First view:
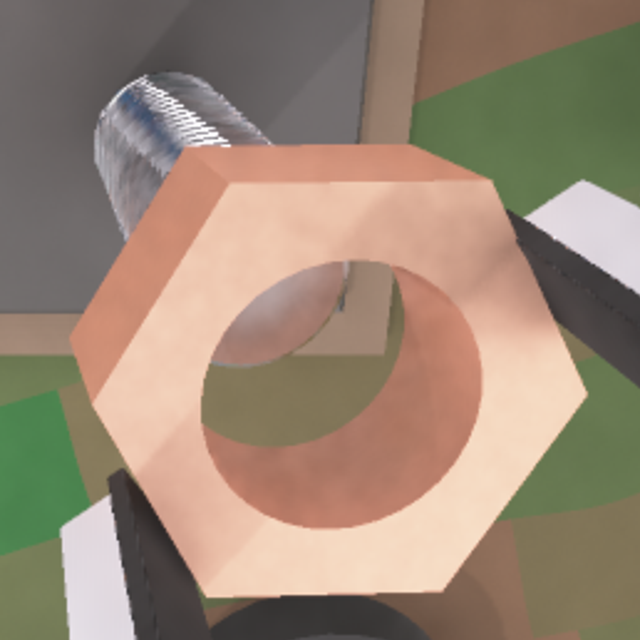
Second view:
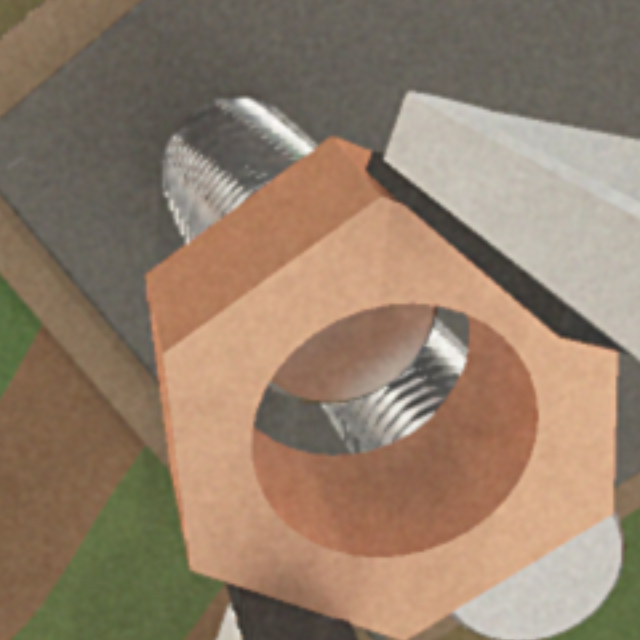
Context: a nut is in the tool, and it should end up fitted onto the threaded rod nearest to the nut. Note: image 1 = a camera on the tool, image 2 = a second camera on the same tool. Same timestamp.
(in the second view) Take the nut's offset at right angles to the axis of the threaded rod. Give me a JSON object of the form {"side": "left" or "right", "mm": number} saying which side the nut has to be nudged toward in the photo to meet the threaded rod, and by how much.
{"side": "right", "mm": 2}
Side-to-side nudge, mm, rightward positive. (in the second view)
2 mm
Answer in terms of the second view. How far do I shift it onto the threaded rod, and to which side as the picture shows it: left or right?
2 mm to the right
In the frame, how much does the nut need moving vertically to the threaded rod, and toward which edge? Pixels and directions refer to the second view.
1 mm, toward the bottom edge
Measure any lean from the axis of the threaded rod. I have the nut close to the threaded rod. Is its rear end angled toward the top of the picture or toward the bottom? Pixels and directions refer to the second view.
Bottom
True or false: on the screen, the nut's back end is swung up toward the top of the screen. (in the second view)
False
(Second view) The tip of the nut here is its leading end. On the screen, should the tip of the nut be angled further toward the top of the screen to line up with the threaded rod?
No
